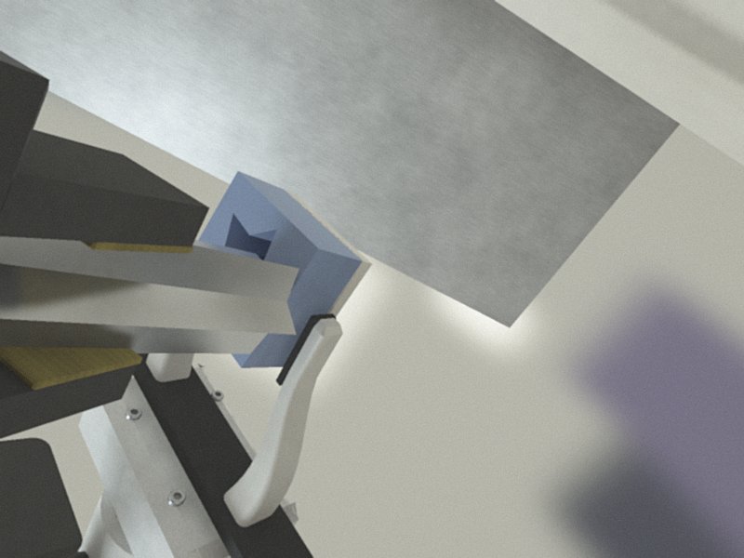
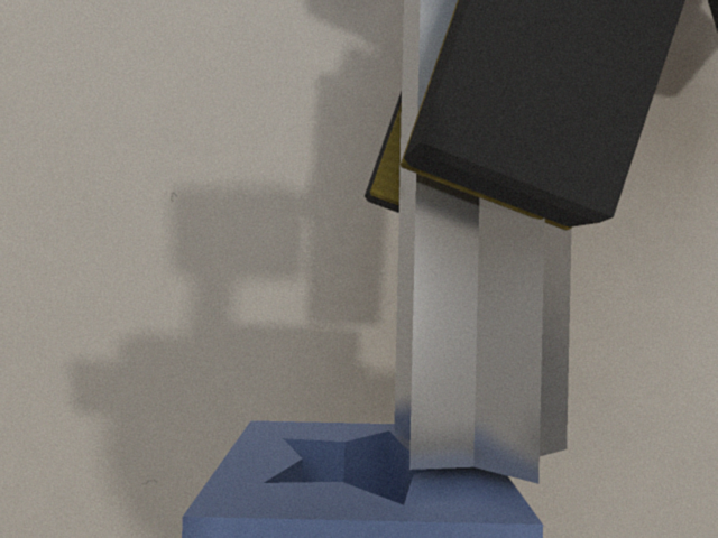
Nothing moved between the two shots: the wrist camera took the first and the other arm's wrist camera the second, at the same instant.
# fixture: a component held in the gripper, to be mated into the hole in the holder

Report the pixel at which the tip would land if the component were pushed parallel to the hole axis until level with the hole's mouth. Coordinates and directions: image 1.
(270, 303)
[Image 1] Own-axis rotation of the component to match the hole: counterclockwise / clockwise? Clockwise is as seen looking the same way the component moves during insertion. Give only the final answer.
clockwise
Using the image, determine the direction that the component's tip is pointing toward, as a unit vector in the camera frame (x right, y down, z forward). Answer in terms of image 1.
[0.55, 0.13, 0.83]
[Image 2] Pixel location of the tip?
(476, 449)
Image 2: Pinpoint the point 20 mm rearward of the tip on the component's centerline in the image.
(479, 305)
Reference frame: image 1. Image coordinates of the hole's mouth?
(239, 265)
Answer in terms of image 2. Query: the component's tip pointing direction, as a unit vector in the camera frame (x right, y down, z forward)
[-0.02, 1.00, 0.00]
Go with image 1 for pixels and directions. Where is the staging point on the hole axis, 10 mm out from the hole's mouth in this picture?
(207, 258)
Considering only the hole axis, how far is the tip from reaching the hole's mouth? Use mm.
2.0 mm
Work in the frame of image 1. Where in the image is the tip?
(264, 302)
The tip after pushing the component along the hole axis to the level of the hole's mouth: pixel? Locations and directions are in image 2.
(475, 463)
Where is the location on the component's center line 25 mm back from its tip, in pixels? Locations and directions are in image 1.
(173, 291)
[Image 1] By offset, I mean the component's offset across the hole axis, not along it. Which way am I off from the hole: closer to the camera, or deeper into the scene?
Closer to the camera.
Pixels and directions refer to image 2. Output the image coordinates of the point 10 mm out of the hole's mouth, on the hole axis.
(363, 388)
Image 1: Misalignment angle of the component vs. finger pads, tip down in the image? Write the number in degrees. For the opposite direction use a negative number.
0
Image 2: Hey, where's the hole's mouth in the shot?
(361, 460)
